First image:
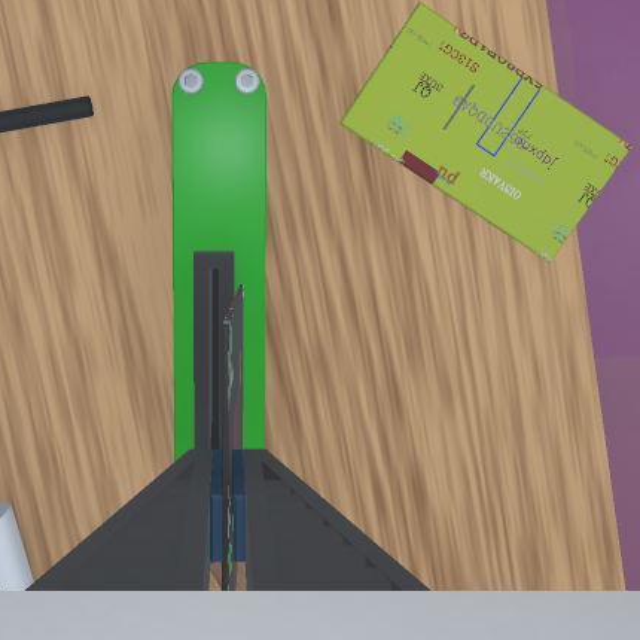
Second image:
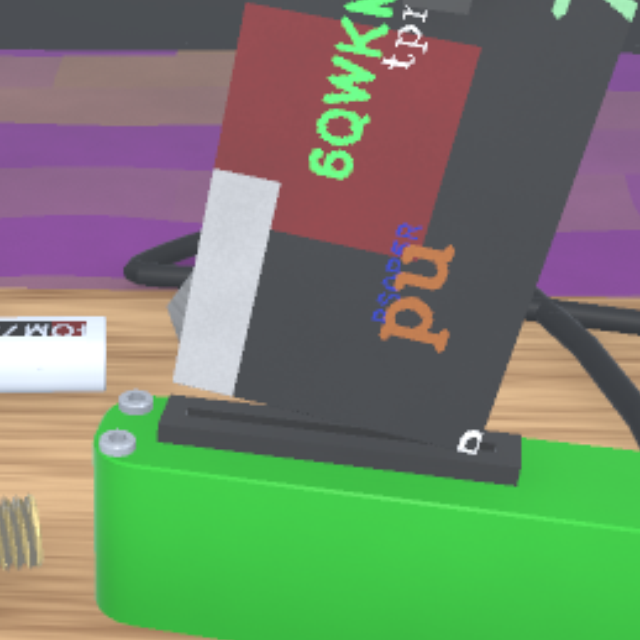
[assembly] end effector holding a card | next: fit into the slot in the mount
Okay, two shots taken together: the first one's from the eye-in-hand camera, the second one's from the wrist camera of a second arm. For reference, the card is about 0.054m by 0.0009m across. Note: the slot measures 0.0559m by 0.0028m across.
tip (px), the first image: [241, 384]
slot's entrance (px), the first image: [214, 367]
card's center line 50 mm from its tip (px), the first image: [234, 440]
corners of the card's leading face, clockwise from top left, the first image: [239, 289], [243, 289], [242, 481], [239, 481]
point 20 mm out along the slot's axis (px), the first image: [212, 393]
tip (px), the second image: [321, 417]
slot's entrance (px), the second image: [336, 429]
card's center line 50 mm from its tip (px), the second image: [397, 138]
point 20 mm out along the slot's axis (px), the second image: [347, 331]
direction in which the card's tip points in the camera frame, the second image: [-0.12, 0.81, 0.58]
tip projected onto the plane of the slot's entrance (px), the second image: [317, 448]
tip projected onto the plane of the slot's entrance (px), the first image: [240, 376]
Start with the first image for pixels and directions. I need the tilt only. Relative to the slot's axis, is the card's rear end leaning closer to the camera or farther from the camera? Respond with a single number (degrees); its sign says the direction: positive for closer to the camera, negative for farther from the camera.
8.0
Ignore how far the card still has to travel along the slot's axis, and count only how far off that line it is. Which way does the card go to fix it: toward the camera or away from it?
Toward the camera, 2.5 mm.
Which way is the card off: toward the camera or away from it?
Away from the camera, 2.5 mm.
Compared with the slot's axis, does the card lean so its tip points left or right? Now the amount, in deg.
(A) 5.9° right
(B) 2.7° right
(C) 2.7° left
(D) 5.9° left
B
